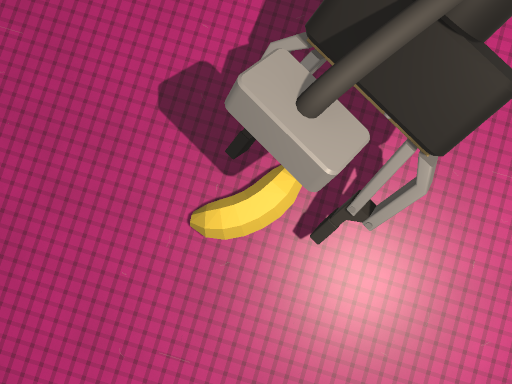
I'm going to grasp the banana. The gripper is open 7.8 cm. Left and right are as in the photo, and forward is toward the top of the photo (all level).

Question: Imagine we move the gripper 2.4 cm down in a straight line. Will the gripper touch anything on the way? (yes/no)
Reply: yes
